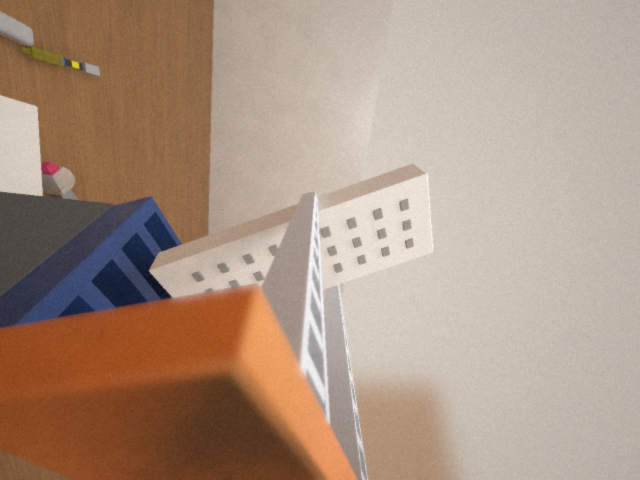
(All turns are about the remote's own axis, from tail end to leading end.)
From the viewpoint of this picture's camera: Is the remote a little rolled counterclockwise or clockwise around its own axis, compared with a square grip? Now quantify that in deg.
0°
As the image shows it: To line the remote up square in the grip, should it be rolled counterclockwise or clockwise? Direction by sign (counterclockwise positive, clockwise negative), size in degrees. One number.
0
